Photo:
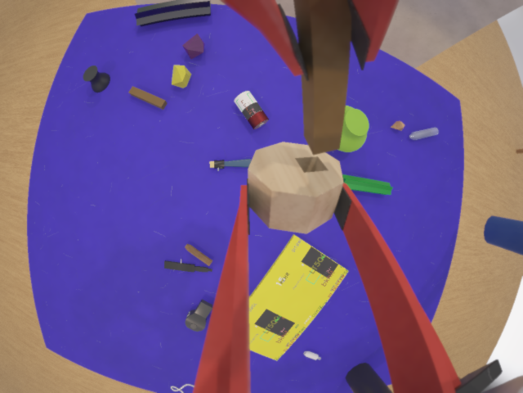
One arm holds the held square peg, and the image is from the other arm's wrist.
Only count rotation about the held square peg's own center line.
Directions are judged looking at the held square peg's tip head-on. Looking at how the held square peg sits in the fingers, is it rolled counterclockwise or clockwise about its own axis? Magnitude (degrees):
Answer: Clockwise, 16 degrees
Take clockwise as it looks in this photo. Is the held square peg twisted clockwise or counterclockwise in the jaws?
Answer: Counterclockwise
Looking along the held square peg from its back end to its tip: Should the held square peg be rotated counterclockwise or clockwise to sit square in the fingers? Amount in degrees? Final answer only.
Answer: Clockwise, 16 degrees
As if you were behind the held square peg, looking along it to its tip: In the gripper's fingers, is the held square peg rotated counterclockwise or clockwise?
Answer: Counterclockwise
